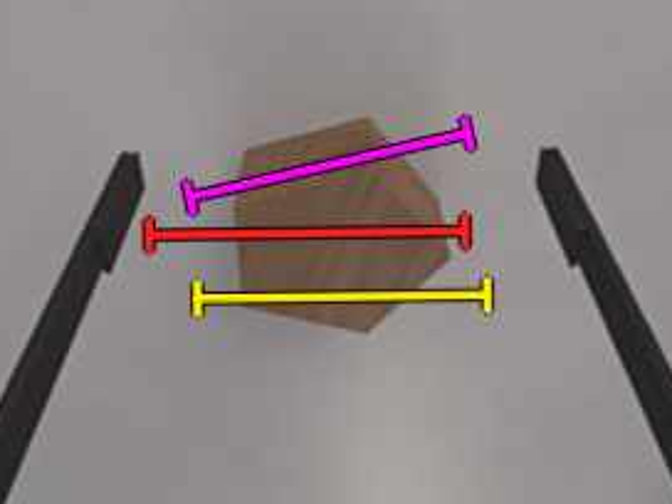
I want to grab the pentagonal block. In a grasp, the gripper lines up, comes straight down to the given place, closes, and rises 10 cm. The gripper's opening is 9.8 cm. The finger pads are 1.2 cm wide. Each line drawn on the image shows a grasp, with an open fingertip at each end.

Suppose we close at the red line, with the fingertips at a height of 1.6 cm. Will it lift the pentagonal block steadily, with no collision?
Yes.
